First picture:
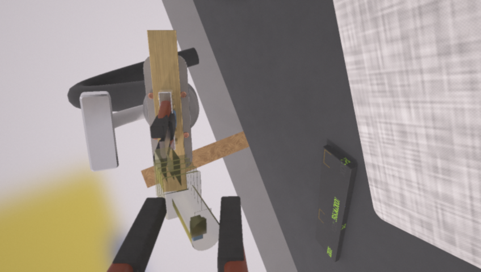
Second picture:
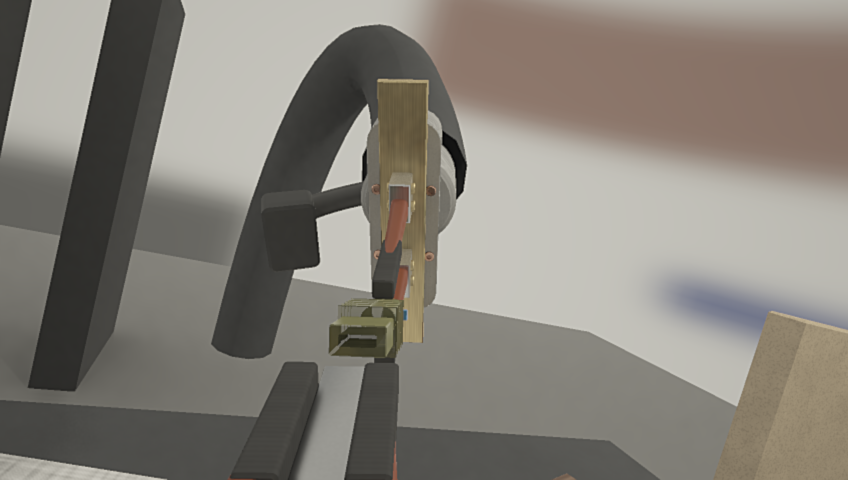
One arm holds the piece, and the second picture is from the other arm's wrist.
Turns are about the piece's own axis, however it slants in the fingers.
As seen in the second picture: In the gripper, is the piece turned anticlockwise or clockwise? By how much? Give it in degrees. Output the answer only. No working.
Anticlockwise, 1.6°
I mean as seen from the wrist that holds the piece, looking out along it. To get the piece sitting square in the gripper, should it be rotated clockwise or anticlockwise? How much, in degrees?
Anticlockwise, 1.6°
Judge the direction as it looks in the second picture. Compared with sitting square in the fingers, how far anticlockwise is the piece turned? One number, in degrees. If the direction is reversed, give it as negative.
1.6
